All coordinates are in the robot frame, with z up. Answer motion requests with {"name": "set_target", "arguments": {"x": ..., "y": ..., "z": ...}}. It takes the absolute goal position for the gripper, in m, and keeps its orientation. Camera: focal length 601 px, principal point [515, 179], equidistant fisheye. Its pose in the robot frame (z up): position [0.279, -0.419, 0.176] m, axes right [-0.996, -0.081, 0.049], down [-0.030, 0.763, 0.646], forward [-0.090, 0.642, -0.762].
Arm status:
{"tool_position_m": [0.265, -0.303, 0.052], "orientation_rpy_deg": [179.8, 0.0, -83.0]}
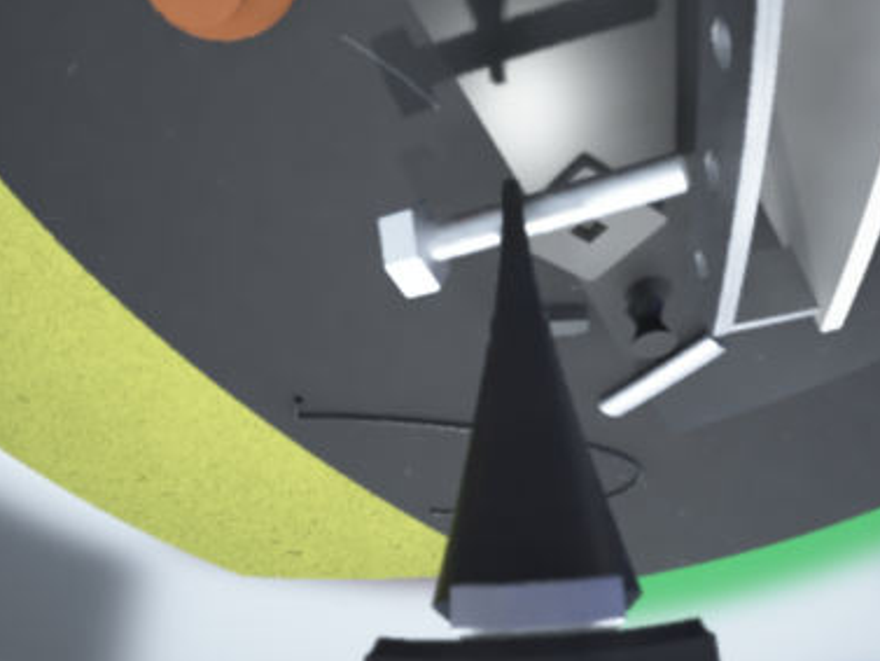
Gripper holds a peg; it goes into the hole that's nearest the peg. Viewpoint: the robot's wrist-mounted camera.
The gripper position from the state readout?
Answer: [0.265, -0.303, 0.052]
